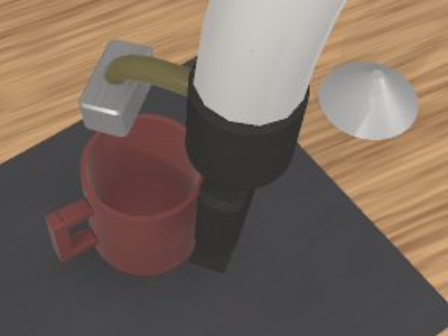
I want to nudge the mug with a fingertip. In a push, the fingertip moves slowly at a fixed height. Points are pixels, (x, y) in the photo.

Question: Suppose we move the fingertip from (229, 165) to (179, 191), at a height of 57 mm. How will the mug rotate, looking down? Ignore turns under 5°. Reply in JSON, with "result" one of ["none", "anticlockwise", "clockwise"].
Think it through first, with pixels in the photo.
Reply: In the photo, it goes mostly left.
The center of mass is at (136, 205). Projected to the push's height, it's at (135, 187).
The push's line passes below the center of mass.
Pushing left, below the center of mass, turns it clockwise.
Answer: {"result": "clockwise"}
